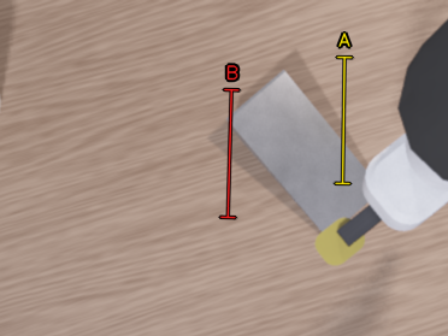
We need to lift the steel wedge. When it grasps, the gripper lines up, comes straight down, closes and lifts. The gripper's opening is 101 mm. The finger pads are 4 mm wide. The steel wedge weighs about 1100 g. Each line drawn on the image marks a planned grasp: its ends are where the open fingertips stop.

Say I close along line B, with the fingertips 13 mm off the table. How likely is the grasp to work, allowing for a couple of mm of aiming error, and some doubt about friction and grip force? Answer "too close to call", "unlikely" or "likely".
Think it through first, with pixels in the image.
Open fingertips: (227, 217) and (231, 89)
Way in: clear.
The fingers overlap it by 24 mm from their tips.
They only catch its edge, so the first finger pushes it aside.
Answer: unlikely
